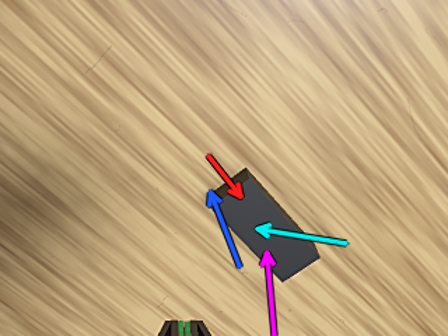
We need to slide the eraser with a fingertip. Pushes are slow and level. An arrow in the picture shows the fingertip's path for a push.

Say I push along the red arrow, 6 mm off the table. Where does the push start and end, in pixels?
From [208, 156] to [240, 196]

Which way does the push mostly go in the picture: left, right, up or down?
down

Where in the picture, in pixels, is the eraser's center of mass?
[264, 226]

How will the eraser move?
It slides along with almost no turn.
